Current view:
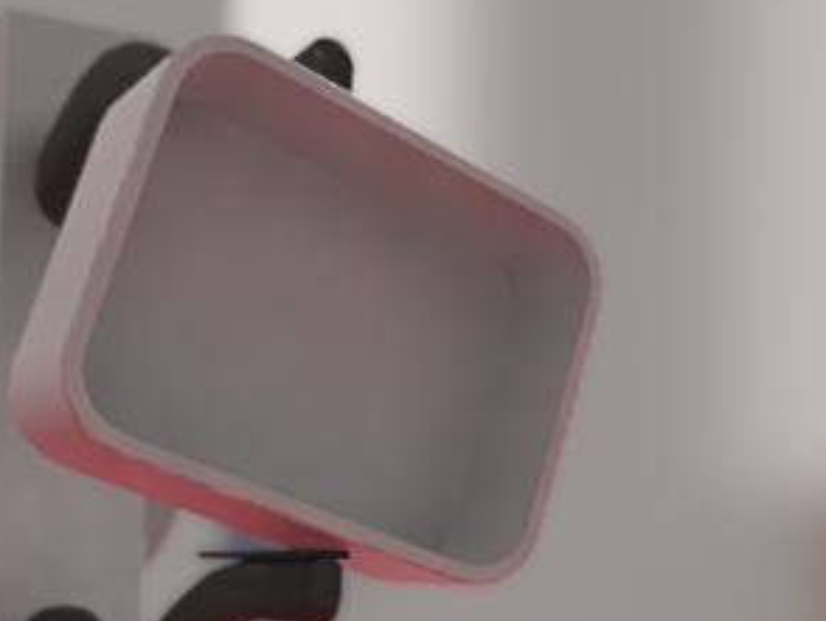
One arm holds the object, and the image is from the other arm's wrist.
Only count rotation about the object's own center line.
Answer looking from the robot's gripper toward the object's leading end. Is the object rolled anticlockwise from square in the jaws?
Yes
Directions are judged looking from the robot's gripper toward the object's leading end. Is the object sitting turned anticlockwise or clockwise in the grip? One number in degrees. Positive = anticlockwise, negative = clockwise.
+17.0
